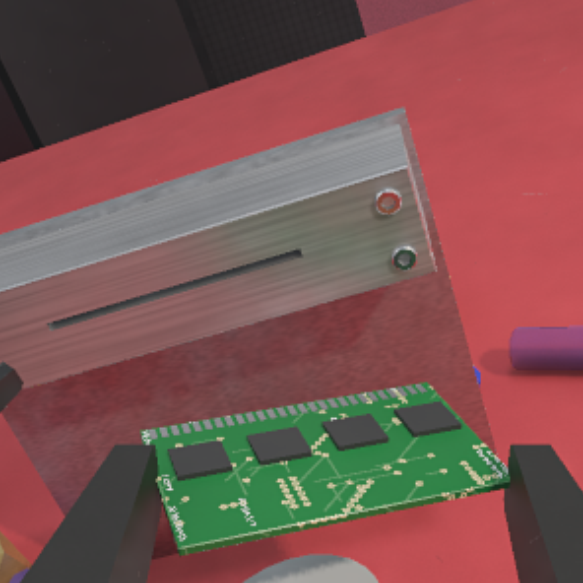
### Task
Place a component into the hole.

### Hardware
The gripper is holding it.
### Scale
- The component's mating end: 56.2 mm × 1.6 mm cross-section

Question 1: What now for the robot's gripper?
Tilt the component's back end 17 degrees left and 9 degrees farther from the camera, pivoting on its leading end. Twist it 17 degrees counterclockwise, as seen from its back end. Shift the component 26.5 mm left and 5.1 mm closer to the camera. Then push it straight in.

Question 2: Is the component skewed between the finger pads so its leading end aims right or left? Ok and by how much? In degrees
left, 19 degrees

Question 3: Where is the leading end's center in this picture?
(289, 408)

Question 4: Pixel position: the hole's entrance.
(172, 290)

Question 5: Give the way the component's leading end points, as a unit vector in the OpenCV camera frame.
[-0.32, -0.47, 0.82]

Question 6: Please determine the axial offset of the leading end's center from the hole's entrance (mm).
28.9 mm

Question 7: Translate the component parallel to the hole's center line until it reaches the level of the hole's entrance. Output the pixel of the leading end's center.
(293, 334)
